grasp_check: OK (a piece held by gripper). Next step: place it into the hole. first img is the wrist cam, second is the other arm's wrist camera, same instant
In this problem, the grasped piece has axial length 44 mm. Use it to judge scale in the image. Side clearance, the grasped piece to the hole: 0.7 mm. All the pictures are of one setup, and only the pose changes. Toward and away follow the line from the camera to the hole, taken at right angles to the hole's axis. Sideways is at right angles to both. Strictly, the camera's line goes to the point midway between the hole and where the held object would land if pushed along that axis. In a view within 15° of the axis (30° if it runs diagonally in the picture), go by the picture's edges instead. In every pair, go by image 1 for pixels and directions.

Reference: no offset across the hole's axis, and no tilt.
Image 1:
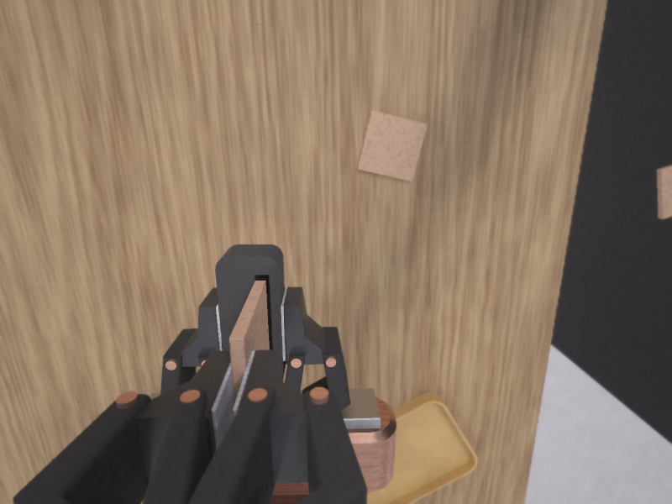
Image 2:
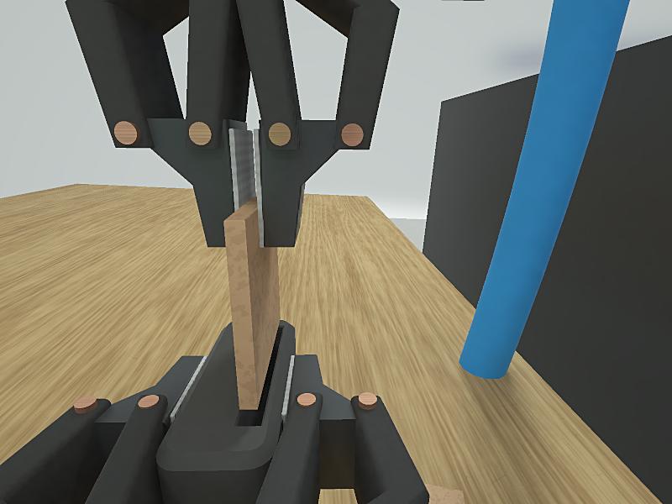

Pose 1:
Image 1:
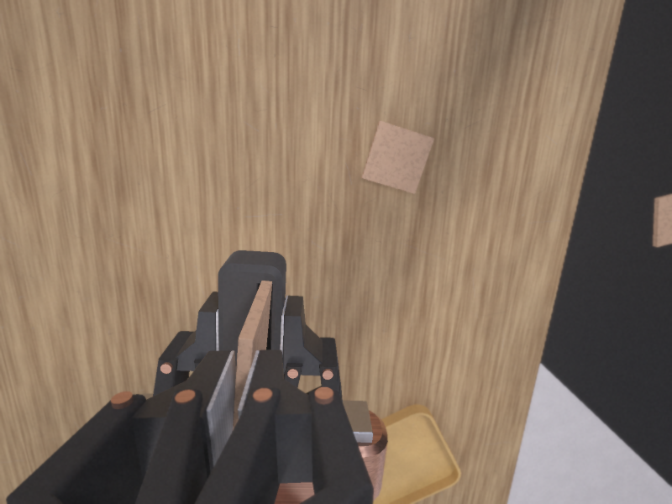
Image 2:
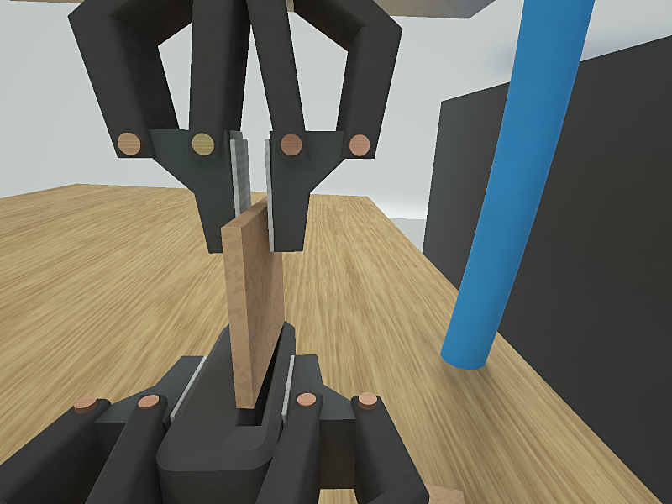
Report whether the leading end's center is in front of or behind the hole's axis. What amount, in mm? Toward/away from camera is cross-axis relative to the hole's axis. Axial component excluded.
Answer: in front, 3 mm
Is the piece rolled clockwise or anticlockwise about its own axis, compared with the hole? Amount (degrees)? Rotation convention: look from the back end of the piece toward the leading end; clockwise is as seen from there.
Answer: clockwise, 3°

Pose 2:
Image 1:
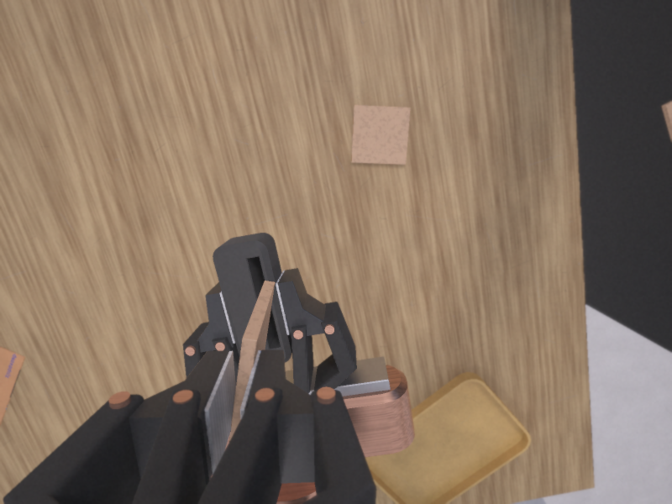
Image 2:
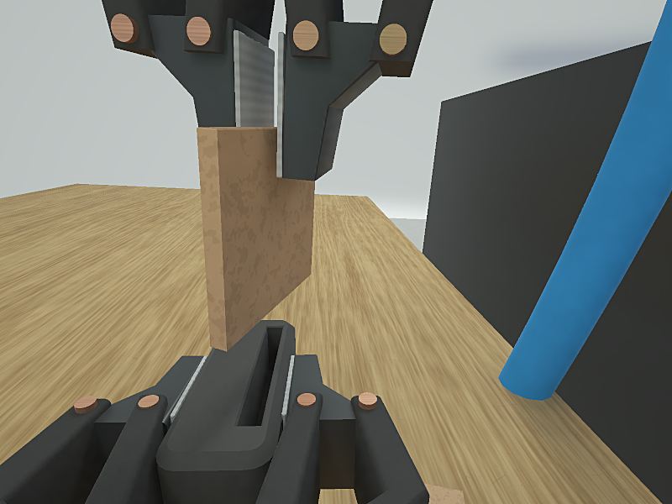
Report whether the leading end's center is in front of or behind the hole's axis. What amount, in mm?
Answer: behind, 1 mm
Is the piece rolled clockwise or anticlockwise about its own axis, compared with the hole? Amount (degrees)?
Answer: clockwise, 21°
